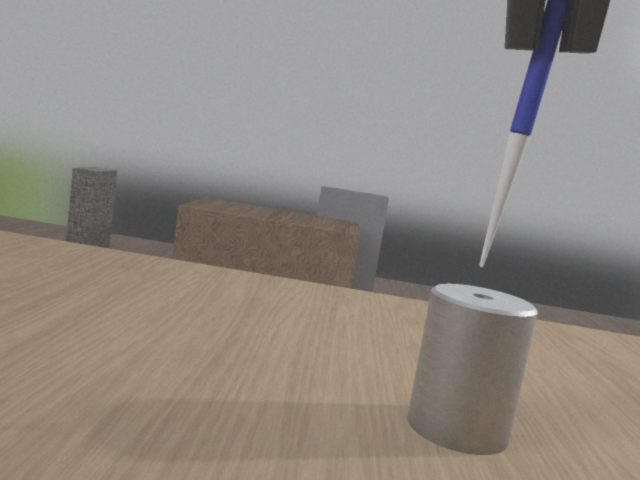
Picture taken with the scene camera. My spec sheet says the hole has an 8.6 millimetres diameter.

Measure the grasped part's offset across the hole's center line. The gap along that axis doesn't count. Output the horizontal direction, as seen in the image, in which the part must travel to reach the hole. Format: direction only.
right
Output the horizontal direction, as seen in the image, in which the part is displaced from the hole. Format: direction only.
left
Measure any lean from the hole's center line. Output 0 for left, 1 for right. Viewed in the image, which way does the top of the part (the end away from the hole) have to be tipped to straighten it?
0
